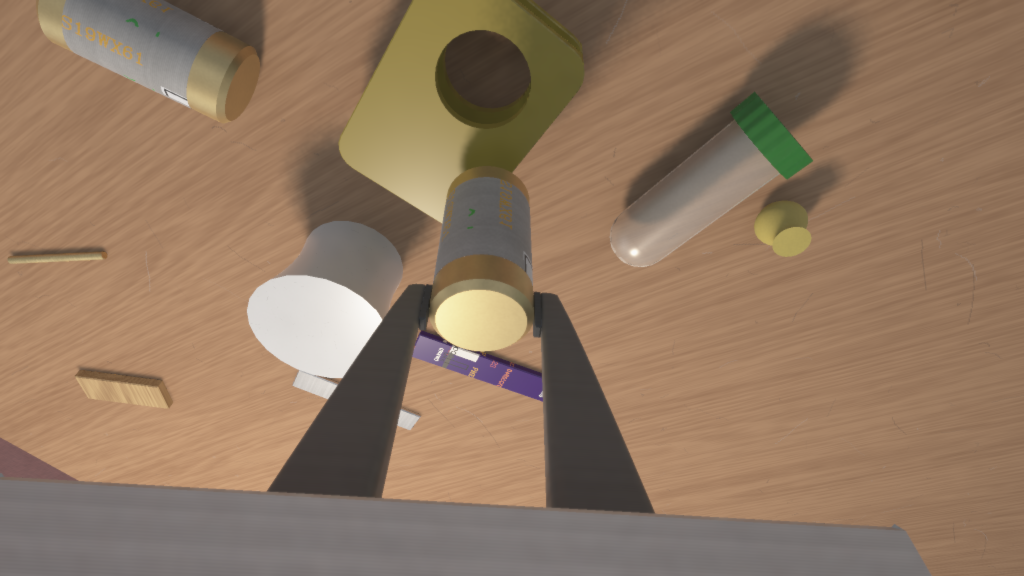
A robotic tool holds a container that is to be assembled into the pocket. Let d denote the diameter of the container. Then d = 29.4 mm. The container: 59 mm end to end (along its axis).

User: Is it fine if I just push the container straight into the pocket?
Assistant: Not yet. Swing the container's rear end 5° left and 4° closer to the camera, pivoting on its leading end. Move the container 12.0 mm left and 36.5 mm closer to the camera. Then push it straight in.
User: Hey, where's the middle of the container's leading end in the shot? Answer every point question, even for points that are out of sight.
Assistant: [488, 199]
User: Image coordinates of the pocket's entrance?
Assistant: [482, 82]
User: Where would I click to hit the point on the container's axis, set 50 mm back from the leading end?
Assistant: [482, 298]
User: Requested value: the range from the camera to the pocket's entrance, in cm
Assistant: 18.3 cm
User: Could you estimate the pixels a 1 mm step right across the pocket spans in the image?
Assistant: 3.1
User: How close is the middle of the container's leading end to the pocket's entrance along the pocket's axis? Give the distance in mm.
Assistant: 7.8 mm
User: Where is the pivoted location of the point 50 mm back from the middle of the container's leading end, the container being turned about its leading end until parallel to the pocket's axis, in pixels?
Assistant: [468, 287]
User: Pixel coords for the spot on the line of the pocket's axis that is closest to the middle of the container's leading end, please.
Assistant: [479, 90]
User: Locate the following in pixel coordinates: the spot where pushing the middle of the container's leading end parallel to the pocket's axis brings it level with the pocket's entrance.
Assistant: [490, 188]
